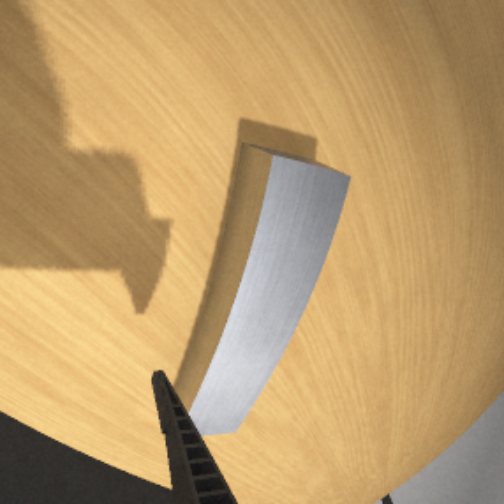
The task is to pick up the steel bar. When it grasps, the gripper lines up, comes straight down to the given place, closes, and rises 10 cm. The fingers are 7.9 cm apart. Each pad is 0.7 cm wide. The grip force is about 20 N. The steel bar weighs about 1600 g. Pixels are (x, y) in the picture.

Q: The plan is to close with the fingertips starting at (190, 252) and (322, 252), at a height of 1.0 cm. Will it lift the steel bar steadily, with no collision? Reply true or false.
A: false
